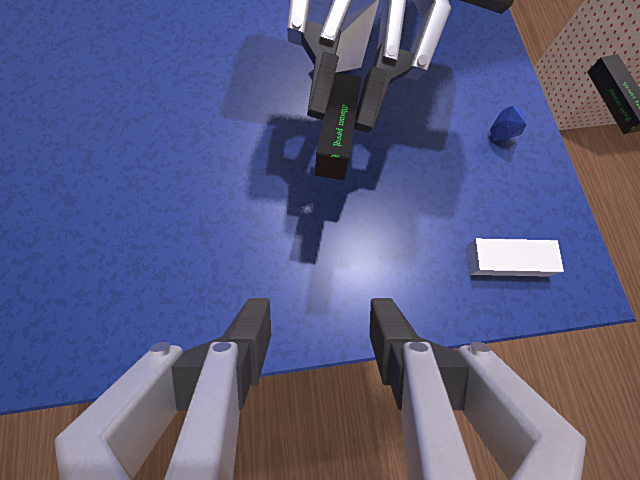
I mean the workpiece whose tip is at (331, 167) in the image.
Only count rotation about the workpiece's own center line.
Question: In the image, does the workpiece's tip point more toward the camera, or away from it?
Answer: toward

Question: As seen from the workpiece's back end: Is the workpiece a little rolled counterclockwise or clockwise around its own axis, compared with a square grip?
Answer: clockwise

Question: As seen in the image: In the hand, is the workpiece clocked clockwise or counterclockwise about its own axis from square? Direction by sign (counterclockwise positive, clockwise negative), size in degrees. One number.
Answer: 8

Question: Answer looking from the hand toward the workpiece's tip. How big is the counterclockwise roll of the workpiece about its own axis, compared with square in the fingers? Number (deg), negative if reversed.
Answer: -8
